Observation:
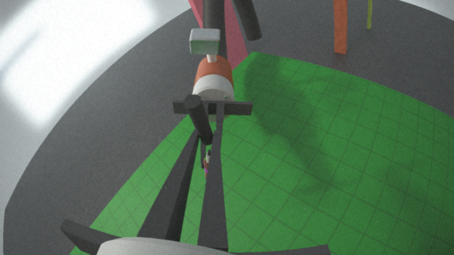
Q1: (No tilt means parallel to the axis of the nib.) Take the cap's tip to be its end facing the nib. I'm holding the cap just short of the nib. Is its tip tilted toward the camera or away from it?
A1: Away from the camera.

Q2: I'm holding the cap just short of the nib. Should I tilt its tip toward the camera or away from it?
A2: Toward the camera.

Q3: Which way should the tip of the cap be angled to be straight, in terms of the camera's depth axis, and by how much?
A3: Toward the camera, 4.8°

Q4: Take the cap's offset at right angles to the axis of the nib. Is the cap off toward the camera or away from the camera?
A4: away from the camera

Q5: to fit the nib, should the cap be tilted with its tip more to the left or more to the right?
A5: left

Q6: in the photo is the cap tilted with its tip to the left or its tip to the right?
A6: right

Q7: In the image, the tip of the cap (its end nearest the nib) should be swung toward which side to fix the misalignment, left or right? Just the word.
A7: left
